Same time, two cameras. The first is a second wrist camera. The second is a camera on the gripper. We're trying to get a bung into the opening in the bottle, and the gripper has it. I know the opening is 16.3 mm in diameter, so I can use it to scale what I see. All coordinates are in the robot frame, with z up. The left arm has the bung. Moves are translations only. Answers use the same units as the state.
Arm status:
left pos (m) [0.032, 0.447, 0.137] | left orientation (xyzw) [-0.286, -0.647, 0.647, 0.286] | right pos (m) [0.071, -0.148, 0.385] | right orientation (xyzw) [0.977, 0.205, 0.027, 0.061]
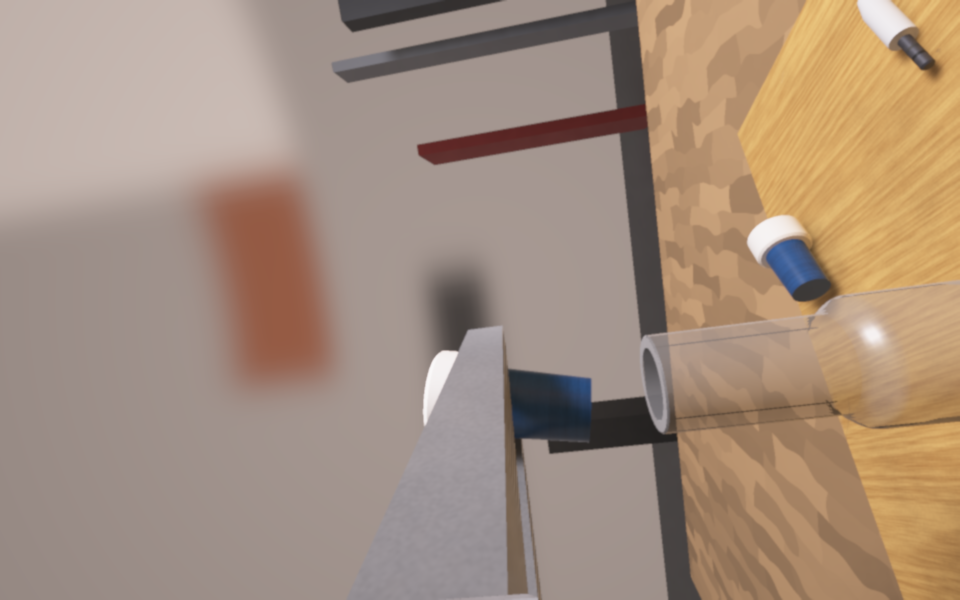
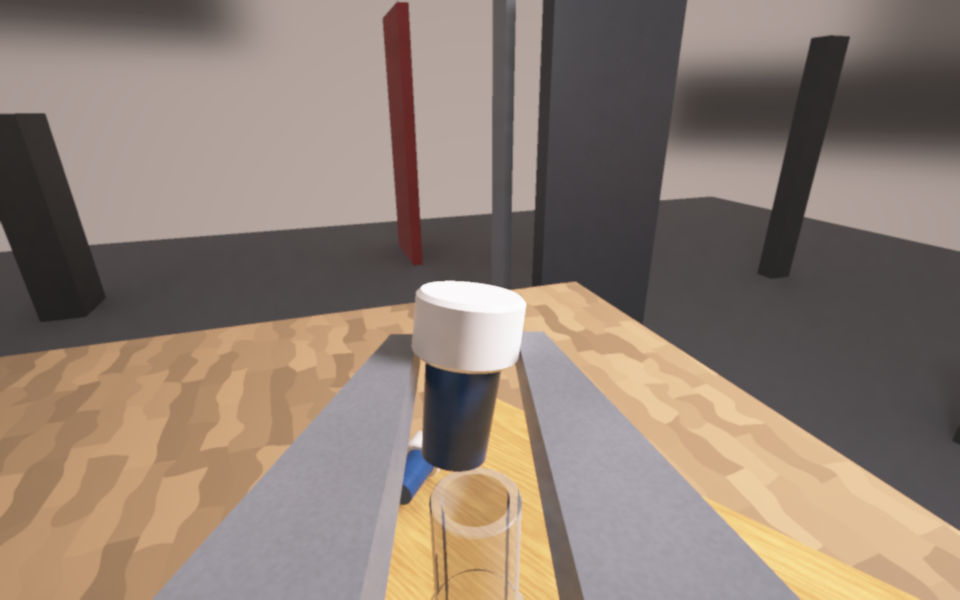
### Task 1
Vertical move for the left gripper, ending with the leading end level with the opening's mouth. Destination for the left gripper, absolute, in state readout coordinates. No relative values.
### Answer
[0.032, 0.447, 0.123]

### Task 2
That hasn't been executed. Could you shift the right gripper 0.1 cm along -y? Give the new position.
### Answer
[0.071, -0.149, 0.385]
